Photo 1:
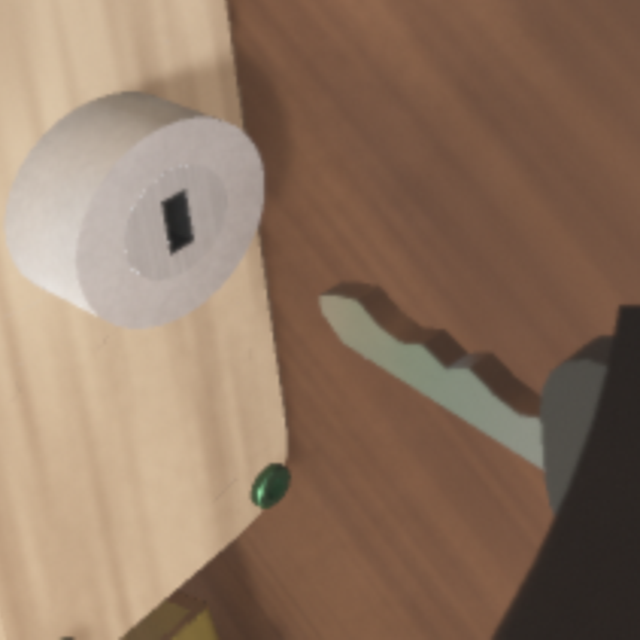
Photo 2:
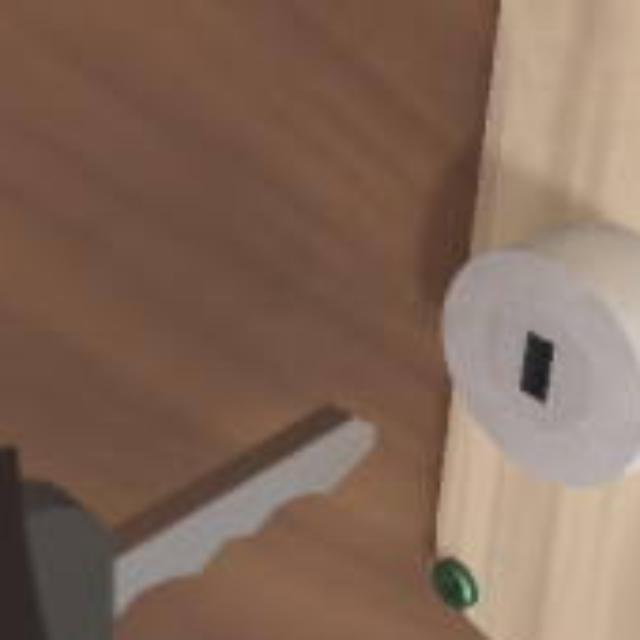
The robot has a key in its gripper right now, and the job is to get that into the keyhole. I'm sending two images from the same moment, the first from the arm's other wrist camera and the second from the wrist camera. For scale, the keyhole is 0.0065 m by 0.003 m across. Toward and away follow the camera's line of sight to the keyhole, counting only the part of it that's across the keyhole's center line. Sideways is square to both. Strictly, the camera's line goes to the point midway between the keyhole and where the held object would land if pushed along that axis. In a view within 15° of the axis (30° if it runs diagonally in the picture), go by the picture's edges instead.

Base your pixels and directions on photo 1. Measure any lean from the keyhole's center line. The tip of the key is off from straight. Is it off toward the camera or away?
away
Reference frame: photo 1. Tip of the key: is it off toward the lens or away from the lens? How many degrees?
Away from the lens, 6°
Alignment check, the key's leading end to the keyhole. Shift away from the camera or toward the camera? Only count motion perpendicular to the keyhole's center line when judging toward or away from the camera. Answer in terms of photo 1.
toward
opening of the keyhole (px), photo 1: [177, 221]
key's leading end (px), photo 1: [332, 296]
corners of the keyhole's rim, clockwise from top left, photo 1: [160, 201], [185, 188], [194, 241], [169, 255]
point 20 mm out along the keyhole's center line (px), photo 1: [311, 280]
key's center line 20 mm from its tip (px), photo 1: [473, 381]
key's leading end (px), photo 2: [361, 427]
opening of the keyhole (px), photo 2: [537, 367]
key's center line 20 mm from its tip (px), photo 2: [196, 527]
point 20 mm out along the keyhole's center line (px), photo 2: [382, 432]
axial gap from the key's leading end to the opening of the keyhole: 22 mm
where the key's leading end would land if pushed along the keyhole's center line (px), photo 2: [536, 355]
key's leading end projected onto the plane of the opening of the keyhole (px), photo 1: [181, 230]
